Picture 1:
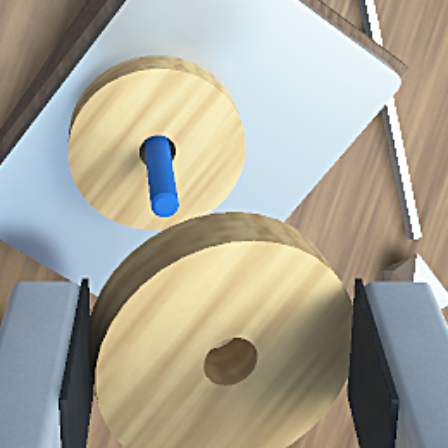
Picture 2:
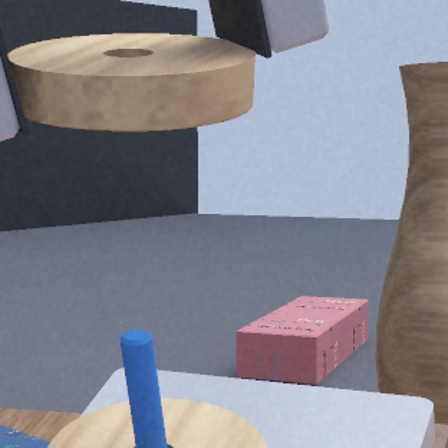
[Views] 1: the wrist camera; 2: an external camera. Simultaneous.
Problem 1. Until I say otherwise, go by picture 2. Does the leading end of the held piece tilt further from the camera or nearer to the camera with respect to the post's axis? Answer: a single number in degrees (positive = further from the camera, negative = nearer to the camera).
-3
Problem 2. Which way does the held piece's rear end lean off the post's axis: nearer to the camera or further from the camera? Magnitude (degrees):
further, 3°
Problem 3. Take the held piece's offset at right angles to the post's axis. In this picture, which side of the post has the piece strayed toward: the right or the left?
It has strayed toward the right.
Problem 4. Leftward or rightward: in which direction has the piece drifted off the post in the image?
Rightward
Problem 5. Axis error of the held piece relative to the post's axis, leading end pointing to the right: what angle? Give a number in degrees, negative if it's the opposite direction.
-9
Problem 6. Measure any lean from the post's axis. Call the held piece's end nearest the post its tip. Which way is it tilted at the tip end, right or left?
left
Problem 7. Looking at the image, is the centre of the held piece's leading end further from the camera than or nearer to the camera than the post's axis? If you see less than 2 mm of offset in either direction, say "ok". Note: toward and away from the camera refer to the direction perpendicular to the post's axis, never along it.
further
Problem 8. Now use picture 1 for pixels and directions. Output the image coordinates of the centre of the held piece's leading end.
[214, 326]
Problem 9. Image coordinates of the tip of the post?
[165, 206]
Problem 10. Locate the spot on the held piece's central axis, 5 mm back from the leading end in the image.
[223, 344]
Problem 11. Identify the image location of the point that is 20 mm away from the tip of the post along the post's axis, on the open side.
[172, 258]
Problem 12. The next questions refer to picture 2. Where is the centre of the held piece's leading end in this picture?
[127, 103]
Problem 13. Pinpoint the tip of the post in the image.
[135, 334]
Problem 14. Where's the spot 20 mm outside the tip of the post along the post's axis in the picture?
[121, 239]
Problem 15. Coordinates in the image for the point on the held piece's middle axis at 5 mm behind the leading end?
[127, 76]
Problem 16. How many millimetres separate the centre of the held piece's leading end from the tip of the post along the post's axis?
45 mm
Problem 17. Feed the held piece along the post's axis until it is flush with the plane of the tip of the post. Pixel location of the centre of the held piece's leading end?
[157, 323]
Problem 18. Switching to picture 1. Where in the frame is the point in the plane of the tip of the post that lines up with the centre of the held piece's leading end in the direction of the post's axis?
[189, 194]
